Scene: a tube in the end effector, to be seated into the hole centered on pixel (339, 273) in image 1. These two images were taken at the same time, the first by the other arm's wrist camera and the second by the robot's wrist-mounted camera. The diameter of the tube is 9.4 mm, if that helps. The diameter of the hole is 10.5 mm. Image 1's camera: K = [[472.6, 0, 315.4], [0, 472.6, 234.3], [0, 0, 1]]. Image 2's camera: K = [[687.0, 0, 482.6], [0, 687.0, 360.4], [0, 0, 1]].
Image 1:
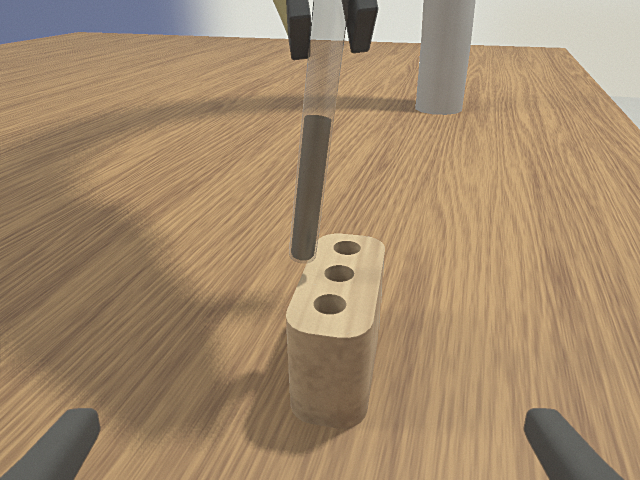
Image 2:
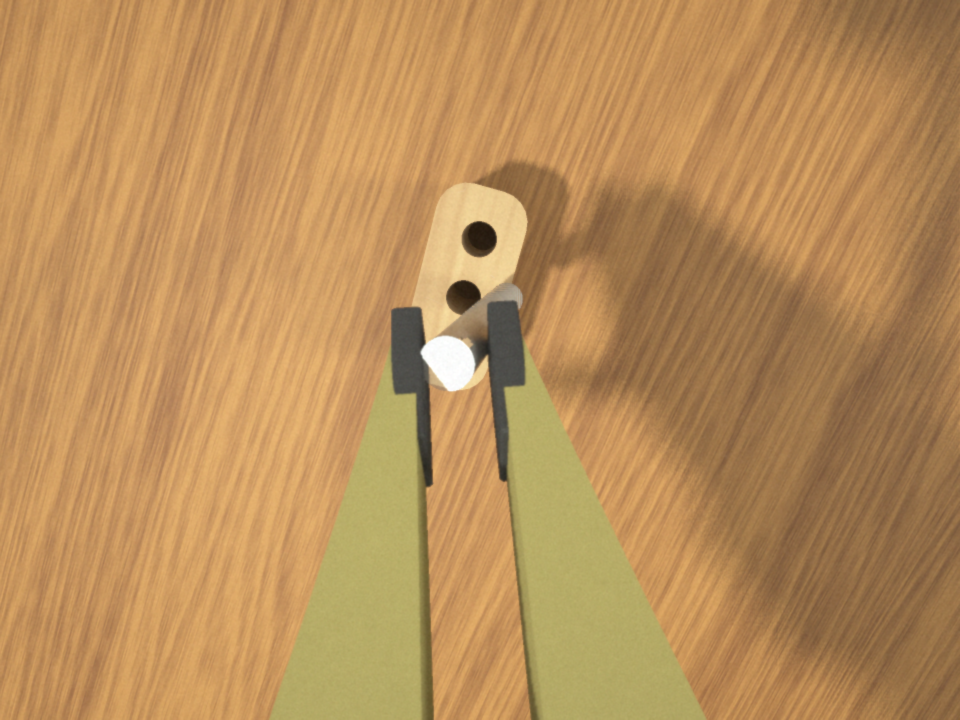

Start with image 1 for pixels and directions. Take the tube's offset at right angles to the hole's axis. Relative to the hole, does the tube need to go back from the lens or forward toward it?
Back from the lens, 1.6 mm.

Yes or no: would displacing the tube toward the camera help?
No

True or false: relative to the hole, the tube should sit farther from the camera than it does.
True

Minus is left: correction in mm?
12.7 mm

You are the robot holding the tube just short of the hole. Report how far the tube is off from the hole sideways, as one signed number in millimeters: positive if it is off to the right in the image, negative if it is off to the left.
-12.7 mm

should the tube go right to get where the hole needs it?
yes

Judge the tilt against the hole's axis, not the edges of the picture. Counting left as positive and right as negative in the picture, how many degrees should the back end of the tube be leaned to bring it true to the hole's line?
7°

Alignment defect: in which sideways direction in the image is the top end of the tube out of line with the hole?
Right
